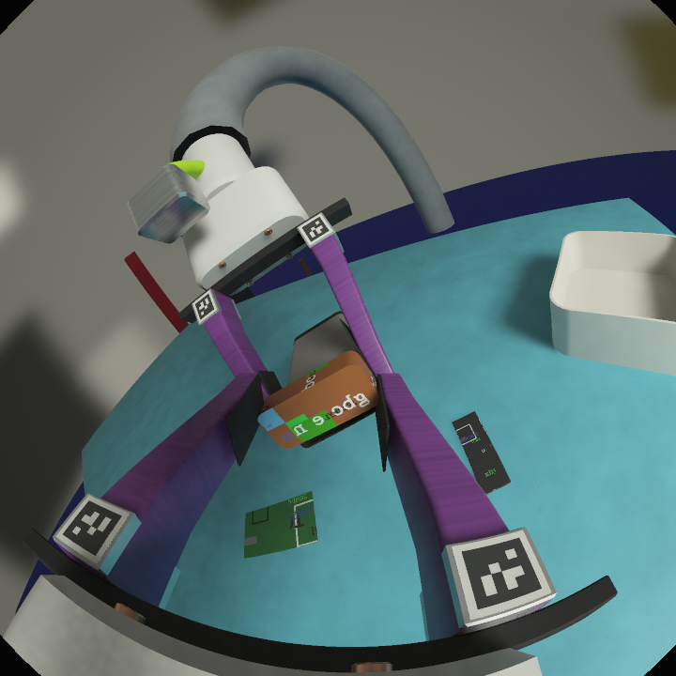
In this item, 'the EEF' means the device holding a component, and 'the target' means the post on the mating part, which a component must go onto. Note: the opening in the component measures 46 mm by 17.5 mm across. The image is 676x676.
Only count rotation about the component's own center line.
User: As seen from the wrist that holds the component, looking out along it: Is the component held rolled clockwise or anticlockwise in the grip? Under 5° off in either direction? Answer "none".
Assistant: anticlockwise
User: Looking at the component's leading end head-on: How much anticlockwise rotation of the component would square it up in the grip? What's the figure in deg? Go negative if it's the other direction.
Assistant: 31.2
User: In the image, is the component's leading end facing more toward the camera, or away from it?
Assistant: away
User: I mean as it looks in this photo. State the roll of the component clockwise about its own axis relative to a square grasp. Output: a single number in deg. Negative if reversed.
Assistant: -31.2
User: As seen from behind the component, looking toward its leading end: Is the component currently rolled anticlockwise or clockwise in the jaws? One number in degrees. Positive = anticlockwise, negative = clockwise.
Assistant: 31.2
